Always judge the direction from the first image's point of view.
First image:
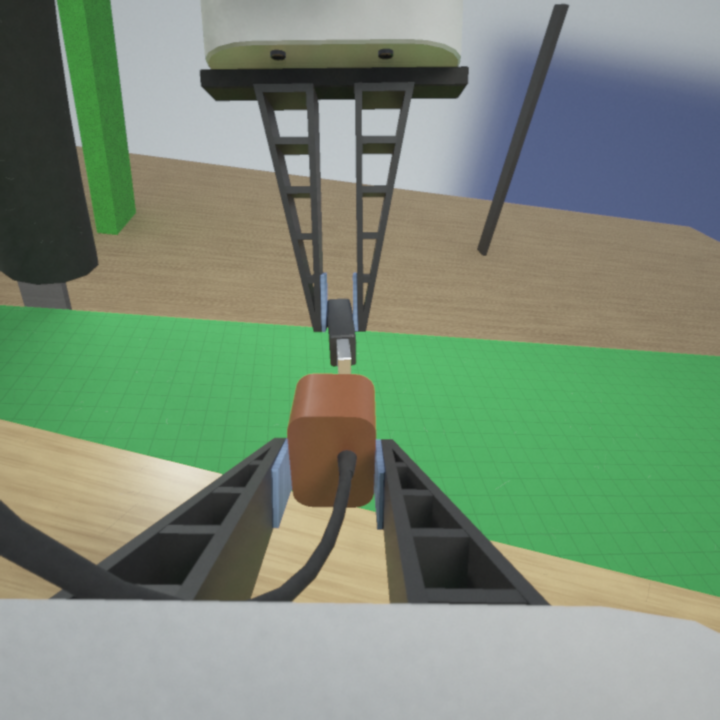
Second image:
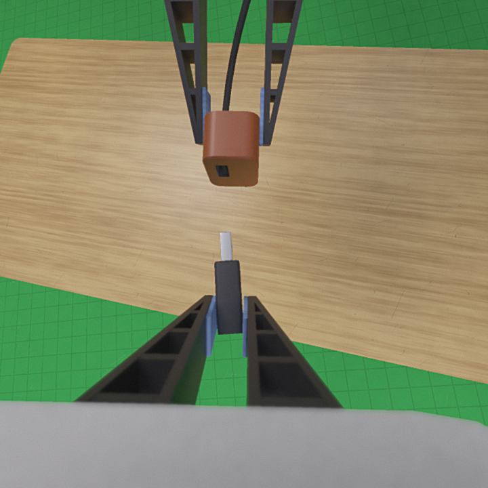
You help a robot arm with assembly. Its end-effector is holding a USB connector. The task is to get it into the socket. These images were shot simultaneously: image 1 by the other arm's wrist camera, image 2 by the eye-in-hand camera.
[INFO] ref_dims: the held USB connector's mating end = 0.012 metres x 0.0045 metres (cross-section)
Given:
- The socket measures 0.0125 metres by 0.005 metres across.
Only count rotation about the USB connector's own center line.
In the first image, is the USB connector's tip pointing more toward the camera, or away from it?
toward
